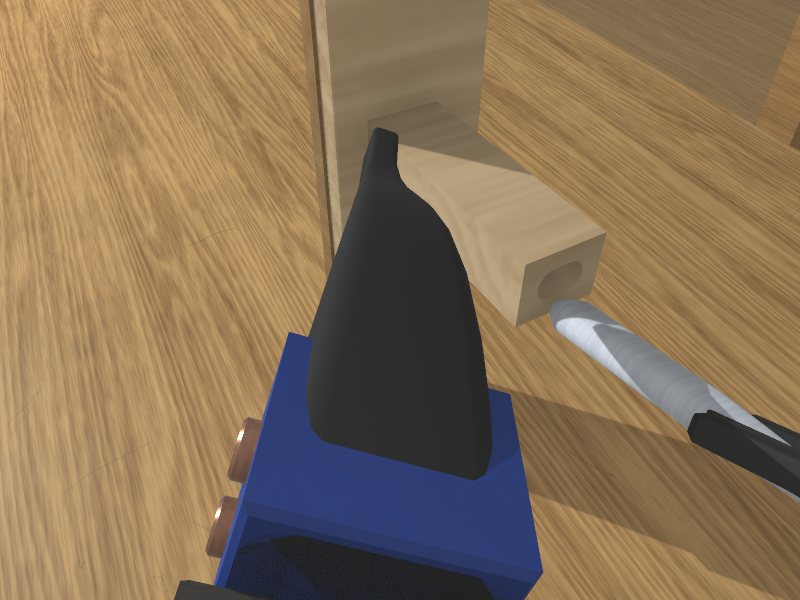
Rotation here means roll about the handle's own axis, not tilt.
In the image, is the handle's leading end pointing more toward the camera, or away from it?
away
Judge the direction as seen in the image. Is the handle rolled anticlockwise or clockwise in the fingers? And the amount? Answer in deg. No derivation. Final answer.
anticlockwise, 16.0 deg
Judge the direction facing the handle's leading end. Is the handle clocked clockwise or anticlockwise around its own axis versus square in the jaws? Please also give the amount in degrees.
clockwise, 16.0 deg
